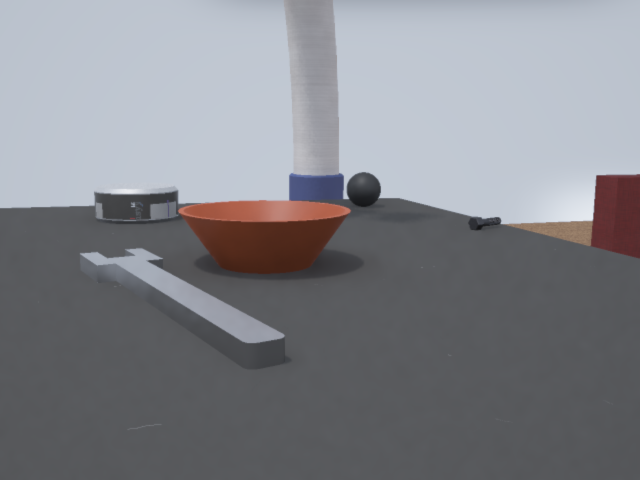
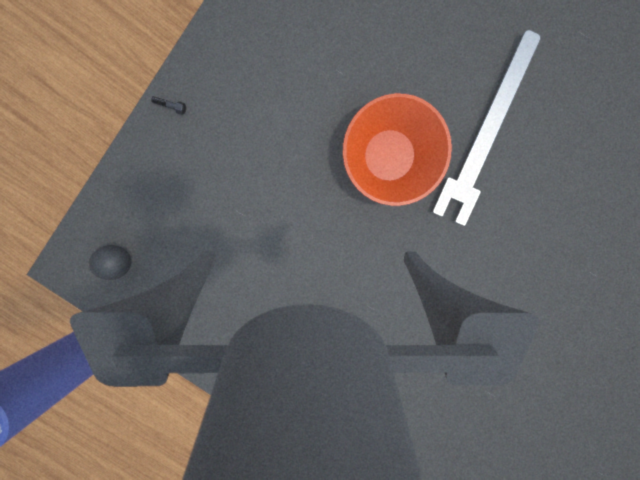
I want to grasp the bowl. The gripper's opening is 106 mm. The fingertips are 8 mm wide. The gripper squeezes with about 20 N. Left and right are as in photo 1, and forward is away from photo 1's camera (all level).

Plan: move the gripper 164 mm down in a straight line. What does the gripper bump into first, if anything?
Nothing
